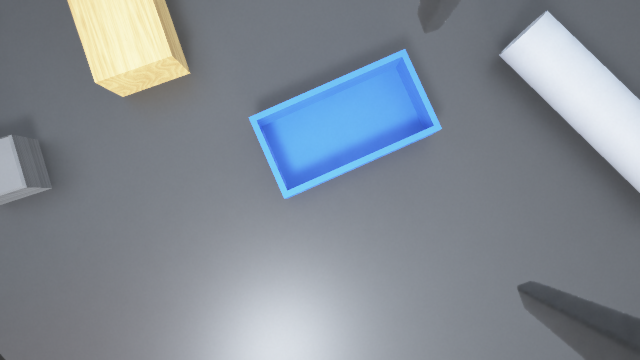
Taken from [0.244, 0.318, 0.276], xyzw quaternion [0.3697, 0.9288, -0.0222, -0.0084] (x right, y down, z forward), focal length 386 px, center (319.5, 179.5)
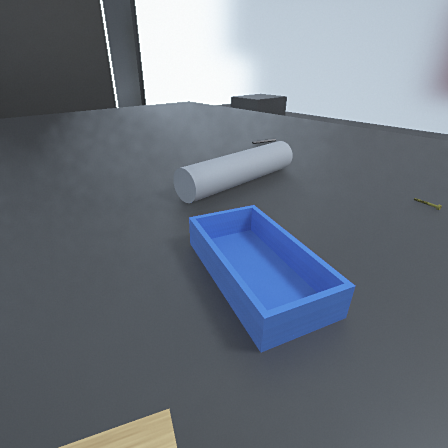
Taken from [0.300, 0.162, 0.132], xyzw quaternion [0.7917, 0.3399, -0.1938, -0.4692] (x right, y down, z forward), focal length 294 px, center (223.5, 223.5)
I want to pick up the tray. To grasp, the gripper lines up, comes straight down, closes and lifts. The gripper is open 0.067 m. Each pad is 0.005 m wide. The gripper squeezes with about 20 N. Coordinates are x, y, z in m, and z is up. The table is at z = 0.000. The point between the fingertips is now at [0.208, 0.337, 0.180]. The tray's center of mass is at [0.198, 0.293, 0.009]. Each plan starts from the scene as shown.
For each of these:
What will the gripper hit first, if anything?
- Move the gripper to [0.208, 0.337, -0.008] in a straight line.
The tray
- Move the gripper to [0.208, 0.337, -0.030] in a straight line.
The tray
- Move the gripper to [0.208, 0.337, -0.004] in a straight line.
The tray
